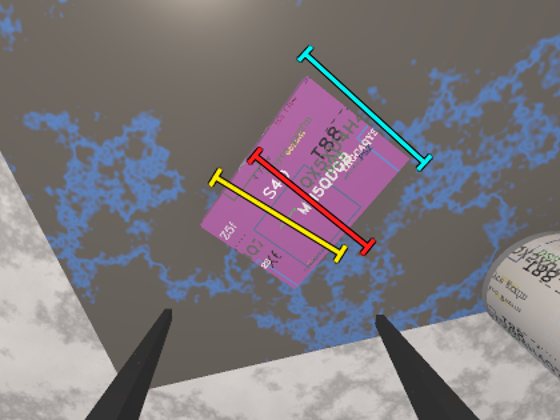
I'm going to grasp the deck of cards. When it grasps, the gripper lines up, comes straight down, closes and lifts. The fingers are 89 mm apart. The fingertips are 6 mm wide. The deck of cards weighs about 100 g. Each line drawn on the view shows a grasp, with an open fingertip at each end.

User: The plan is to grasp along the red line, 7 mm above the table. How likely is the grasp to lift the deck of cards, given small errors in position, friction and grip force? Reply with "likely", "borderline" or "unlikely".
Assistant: unlikely
